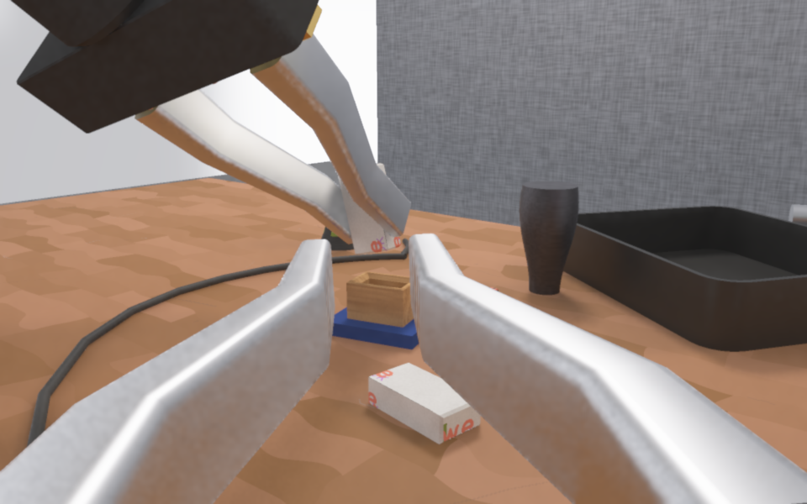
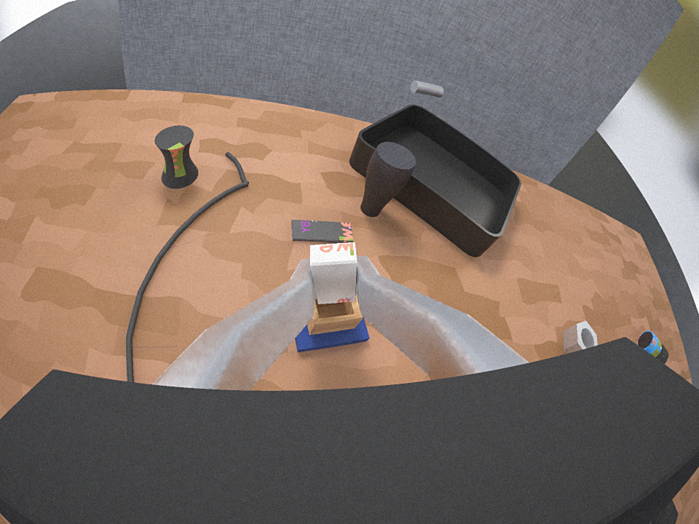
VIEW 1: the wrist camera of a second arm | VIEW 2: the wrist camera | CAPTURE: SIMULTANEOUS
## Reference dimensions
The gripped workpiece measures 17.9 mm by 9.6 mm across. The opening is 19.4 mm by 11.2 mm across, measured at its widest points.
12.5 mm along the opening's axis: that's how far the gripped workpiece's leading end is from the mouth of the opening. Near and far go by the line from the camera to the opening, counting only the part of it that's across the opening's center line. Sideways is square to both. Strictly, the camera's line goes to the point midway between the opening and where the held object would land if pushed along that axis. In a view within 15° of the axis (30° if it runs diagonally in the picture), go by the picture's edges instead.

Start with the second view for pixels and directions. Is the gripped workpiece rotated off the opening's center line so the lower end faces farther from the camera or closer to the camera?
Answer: Farther
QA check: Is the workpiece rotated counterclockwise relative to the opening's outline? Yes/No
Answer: No
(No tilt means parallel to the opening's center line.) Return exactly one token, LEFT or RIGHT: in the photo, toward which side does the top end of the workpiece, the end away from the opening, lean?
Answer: LEFT
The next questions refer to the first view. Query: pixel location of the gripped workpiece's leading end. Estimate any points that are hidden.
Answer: [378, 251]
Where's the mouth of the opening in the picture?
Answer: [383, 279]
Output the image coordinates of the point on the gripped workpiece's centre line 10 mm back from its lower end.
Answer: [373, 228]
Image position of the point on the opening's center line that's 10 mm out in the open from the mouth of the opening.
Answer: [383, 257]
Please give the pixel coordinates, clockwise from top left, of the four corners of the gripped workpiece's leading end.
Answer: [358, 255], [369, 251], [398, 247], [388, 250]
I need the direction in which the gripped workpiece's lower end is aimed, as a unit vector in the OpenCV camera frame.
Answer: [0.21, 0.97, 0.08]
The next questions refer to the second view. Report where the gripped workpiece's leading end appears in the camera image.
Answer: [336, 294]
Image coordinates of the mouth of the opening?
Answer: [335, 305]
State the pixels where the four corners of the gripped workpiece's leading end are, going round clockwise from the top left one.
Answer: [319, 288], [352, 286], [353, 300], [320, 303]
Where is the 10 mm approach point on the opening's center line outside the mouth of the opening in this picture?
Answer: [340, 297]
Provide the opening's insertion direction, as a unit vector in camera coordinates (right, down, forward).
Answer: [-0.27, 0.52, 0.81]
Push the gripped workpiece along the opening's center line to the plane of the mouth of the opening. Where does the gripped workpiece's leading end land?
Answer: [330, 305]
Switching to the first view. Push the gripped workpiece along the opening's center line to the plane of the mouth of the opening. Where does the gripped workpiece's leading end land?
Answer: [378, 279]
